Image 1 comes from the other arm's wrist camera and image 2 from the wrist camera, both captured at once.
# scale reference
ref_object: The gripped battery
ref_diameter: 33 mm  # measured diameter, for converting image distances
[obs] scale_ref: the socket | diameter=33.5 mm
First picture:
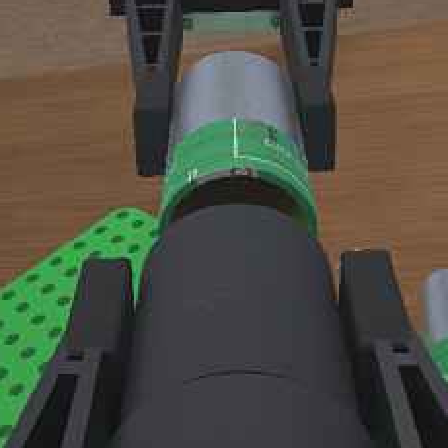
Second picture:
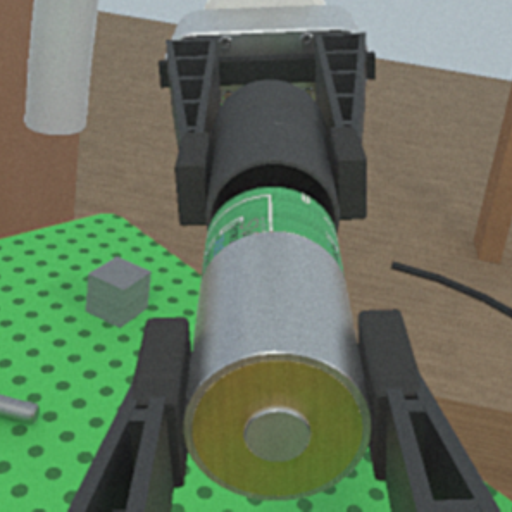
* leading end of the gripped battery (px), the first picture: [238, 239]
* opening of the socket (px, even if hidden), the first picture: [236, 285]
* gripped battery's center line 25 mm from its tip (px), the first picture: [236, 175]
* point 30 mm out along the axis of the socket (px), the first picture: [234, 197]
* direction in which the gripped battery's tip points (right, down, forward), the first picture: [0.00, 0.34, -0.94]
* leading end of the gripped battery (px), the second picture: [271, 246]
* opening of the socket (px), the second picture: [272, 220]
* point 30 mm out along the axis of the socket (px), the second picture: [275, 284]
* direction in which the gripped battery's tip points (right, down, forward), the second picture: [0.00, -0.34, 0.94]
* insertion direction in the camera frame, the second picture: [0.00, -0.34, 0.94]
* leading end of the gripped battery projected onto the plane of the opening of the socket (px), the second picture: [270, 218]
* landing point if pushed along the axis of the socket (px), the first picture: [239, 283]
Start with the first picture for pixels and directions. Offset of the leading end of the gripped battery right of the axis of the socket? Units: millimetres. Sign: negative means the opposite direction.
1
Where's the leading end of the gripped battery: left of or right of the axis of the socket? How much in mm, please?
1 mm right
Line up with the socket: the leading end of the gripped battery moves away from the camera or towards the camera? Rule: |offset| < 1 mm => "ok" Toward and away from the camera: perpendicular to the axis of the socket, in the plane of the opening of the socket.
ok
